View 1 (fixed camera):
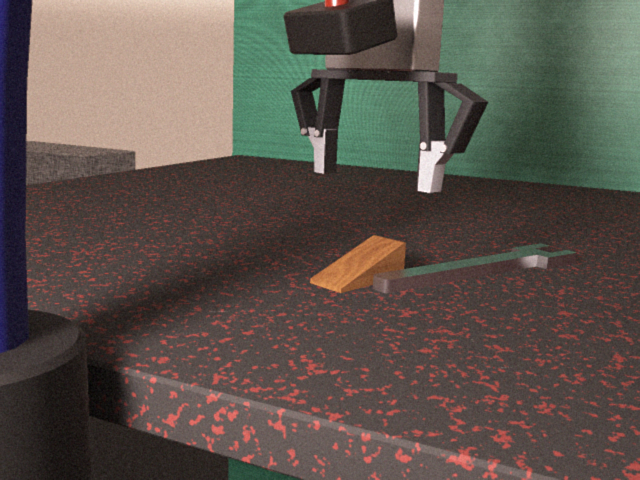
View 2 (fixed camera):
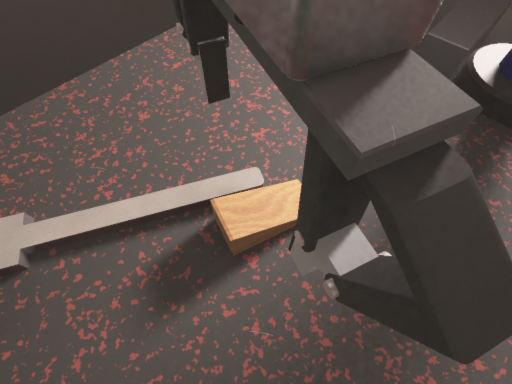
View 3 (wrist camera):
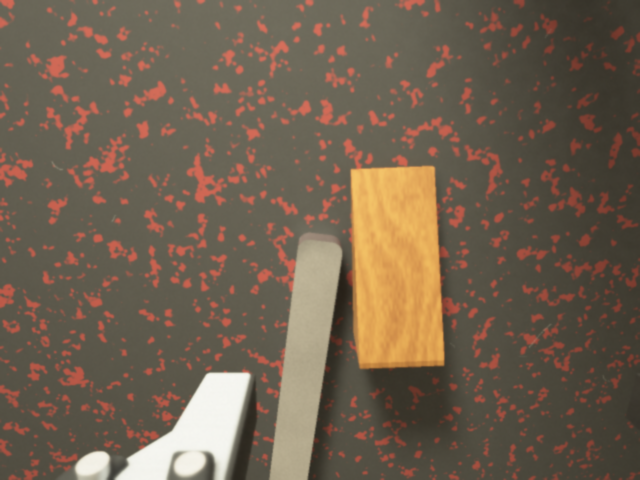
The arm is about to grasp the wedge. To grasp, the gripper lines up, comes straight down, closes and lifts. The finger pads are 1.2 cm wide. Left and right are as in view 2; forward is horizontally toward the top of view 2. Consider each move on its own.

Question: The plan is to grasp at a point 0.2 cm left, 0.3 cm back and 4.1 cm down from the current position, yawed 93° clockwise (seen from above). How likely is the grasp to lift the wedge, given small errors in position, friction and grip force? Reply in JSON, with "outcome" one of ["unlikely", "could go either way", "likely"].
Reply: {"outcome": "unlikely"}

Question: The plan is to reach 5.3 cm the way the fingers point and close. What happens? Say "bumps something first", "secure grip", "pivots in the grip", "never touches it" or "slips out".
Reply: secure grip

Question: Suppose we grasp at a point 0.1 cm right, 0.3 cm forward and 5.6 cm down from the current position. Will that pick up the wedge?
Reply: Yes.

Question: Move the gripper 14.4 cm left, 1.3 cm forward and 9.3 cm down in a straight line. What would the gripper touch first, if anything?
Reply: The table

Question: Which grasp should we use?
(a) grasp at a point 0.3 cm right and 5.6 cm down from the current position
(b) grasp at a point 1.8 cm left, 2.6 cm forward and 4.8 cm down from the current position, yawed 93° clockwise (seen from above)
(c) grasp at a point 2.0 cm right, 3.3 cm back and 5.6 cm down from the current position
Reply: (a)
